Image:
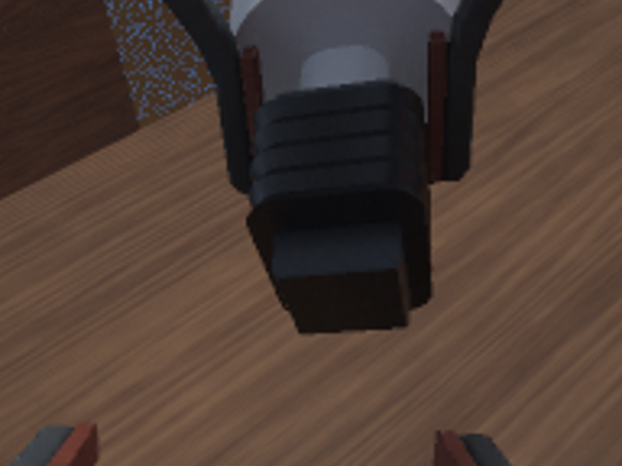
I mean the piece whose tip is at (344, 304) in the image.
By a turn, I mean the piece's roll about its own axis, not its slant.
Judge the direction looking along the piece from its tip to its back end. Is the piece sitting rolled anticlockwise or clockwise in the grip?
Anticlockwise
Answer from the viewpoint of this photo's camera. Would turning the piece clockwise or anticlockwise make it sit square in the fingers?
Clockwise
